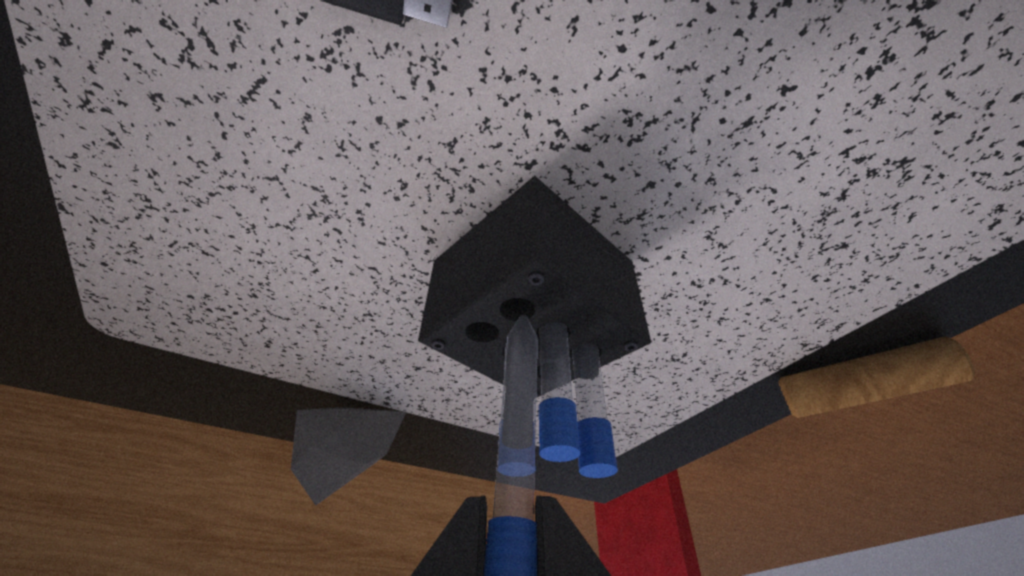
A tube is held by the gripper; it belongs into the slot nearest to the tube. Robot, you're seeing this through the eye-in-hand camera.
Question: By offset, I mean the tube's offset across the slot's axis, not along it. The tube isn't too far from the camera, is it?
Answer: Yes, it is.
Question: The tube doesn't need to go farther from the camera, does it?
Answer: No, it doesn't.
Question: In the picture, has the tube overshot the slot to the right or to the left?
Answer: It has overshot to the right.
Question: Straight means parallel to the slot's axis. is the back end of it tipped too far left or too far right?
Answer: left
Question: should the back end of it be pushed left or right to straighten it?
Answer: right
